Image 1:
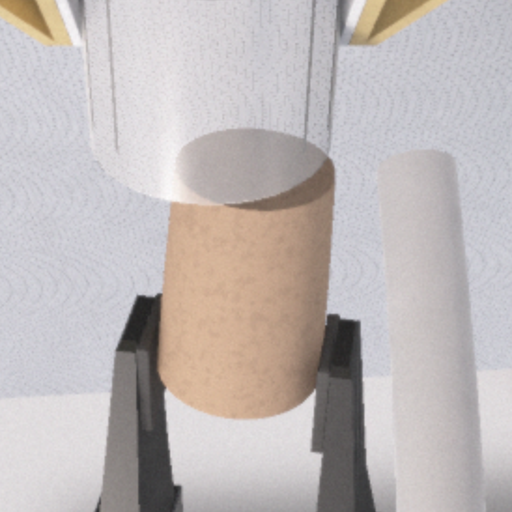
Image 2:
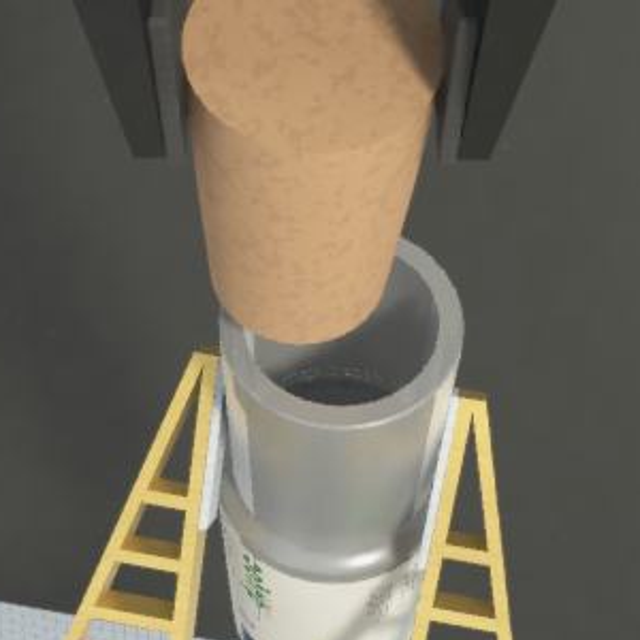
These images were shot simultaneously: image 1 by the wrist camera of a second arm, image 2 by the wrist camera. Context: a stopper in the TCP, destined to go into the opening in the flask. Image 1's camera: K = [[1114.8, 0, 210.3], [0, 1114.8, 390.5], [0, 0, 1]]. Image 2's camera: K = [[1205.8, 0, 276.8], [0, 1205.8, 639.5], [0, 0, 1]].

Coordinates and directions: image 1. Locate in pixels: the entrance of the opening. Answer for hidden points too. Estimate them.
(210, 140)
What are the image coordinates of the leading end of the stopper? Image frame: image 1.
(255, 167)
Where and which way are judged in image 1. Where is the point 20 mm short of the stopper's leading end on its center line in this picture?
(246, 276)
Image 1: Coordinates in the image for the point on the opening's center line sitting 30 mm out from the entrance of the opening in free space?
(210, 304)
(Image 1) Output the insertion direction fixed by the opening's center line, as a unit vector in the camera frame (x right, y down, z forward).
[0.00, -0.74, -0.68]
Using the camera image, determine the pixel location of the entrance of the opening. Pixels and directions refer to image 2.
(341, 321)
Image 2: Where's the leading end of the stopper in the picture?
(298, 267)
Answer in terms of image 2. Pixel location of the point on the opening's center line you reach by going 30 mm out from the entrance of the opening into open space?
(349, 167)
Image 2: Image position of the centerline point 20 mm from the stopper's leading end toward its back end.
(305, 166)
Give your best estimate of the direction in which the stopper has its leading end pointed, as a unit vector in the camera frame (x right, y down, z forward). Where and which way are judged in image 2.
[-0.03, 0.32, 0.95]
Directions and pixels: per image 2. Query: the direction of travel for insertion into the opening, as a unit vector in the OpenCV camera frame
[0.02, 0.35, 0.94]
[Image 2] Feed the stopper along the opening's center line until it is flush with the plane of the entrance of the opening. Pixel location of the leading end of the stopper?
(298, 296)
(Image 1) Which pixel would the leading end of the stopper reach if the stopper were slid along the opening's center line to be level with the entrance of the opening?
(256, 129)
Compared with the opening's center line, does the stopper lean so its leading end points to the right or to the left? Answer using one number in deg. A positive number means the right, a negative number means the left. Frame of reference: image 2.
-2
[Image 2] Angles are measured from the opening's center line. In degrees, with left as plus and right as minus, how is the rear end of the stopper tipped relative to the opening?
-2°
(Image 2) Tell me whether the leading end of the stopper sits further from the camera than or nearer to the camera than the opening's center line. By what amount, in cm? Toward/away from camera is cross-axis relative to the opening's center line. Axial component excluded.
0.40 cm further
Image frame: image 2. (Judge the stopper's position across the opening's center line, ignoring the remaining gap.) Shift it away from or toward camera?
Toward
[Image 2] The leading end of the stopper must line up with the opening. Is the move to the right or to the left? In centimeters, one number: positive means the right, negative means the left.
0.61
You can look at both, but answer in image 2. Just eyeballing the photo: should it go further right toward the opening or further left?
It should go further right.
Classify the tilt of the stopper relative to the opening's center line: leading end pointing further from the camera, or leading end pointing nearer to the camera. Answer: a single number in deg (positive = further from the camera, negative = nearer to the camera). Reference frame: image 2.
2
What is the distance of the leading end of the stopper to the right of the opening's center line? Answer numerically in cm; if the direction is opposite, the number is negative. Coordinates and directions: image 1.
0.66
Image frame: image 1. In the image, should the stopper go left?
Yes
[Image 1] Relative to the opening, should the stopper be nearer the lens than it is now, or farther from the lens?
Nearer
